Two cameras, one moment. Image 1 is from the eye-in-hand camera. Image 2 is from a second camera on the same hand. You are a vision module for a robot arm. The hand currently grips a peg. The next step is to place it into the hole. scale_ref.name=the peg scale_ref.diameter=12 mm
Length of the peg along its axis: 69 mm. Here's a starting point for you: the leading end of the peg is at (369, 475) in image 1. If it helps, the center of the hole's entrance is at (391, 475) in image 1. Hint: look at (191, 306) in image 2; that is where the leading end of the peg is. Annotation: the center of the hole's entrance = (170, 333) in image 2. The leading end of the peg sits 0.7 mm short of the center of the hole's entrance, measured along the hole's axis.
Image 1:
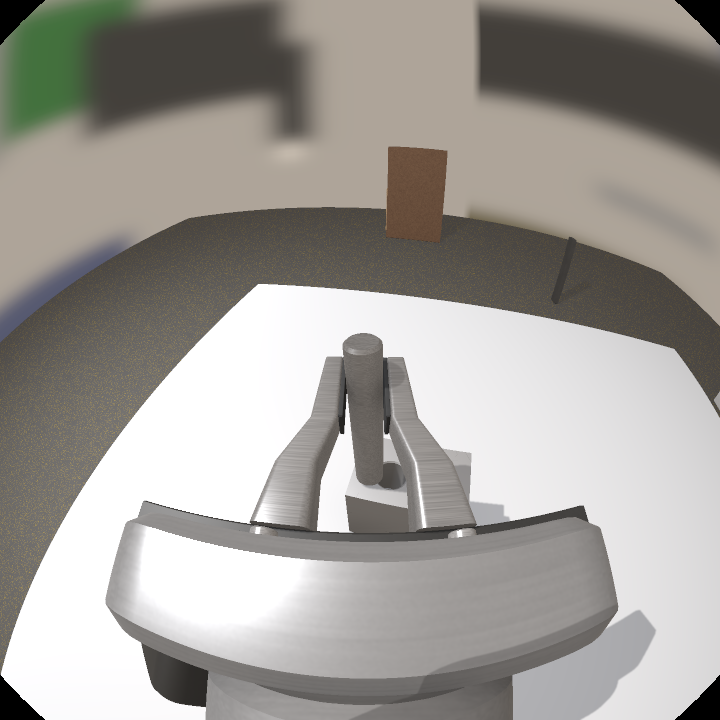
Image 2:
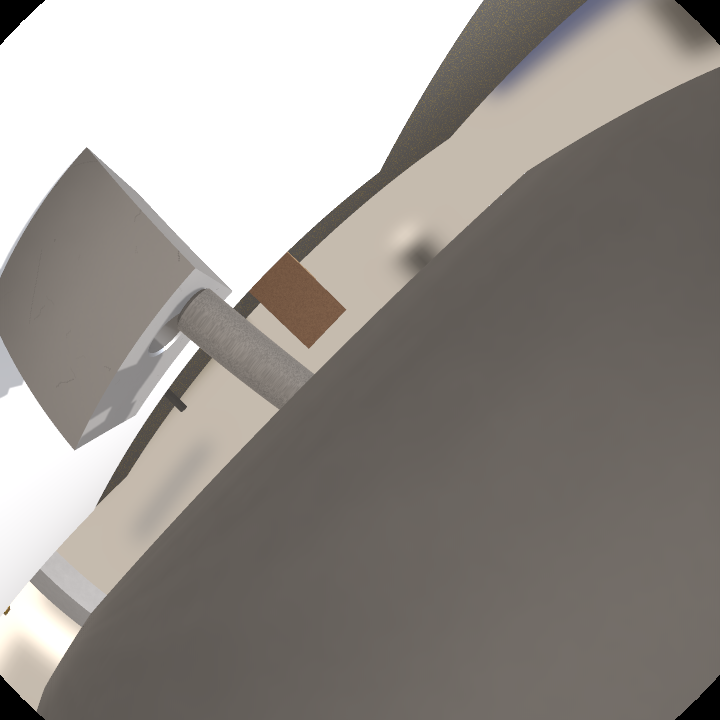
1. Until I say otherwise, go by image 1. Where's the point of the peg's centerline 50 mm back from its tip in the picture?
(365, 391)
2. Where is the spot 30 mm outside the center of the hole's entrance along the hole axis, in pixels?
(397, 437)
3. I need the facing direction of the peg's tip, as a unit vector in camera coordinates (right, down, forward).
[0.05, 0.83, 0.56]
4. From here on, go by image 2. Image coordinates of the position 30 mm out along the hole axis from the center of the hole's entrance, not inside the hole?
(256, 417)
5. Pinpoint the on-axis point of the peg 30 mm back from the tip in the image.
(288, 385)
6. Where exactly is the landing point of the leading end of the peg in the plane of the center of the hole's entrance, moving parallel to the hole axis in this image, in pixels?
(189, 304)
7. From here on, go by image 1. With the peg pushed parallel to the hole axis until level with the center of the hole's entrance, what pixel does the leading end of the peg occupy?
(369, 476)
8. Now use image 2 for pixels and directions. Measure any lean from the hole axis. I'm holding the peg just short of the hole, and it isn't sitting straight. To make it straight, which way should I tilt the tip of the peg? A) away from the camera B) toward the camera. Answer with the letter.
A
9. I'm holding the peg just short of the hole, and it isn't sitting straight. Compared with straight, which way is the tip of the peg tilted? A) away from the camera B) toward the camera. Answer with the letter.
B
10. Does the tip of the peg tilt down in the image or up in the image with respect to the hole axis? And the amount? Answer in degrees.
down, 5°
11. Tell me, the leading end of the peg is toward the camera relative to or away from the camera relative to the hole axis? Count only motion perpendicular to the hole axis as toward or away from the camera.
toward
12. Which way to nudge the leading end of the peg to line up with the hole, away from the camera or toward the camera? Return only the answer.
away
